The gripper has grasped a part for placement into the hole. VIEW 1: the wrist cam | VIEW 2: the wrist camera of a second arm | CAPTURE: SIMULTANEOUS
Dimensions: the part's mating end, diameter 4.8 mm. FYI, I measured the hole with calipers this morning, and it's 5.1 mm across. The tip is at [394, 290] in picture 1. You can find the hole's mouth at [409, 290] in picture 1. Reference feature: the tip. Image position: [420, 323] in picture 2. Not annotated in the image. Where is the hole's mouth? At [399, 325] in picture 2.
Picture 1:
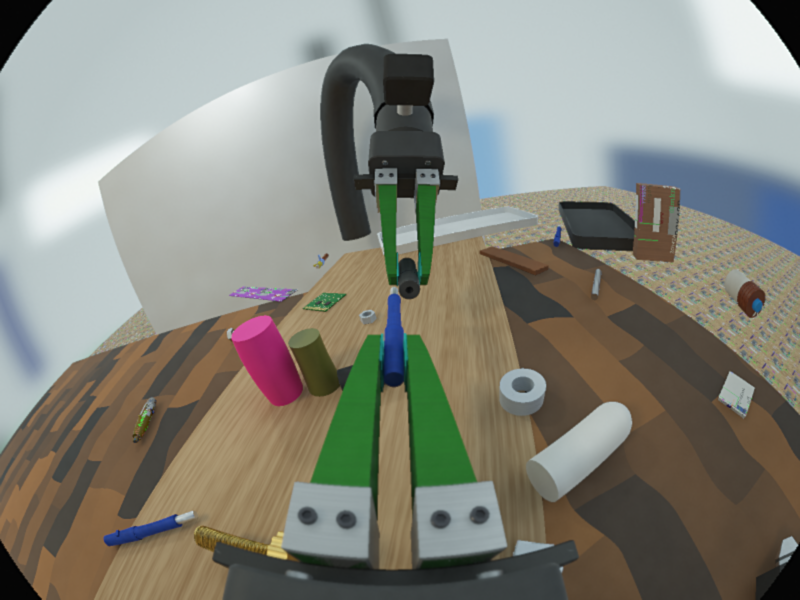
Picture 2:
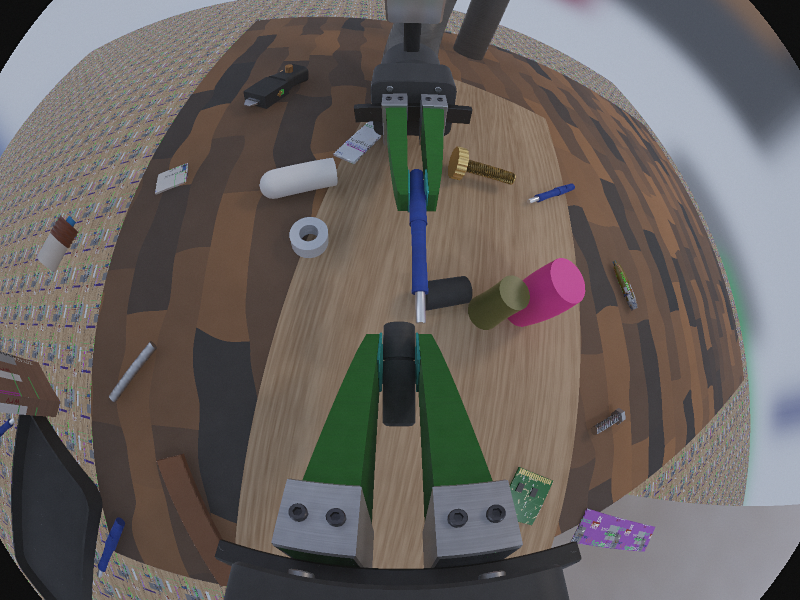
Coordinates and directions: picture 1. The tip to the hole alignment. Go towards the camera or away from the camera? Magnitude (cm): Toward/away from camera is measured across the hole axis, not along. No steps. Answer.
0.08 cm away
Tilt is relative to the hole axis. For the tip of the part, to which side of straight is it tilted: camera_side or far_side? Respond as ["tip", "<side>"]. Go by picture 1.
["tip", "far_side"]
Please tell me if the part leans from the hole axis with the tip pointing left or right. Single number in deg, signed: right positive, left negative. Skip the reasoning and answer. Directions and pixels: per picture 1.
0
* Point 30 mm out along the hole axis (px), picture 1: [411, 313]
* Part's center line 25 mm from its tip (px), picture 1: [394, 307]
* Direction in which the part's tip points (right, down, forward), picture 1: [-0.02, -0.43, 0.90]
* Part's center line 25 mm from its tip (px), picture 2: [419, 272]
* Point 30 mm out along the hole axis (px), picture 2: [399, 266]
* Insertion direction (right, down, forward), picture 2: [0.00, 0.94, -0.33]
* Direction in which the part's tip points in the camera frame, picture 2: [0.00, 0.96, -0.27]
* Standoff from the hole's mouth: 0.10 cm
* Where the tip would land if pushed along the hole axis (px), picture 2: [420, 325]
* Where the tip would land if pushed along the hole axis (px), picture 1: [394, 289]
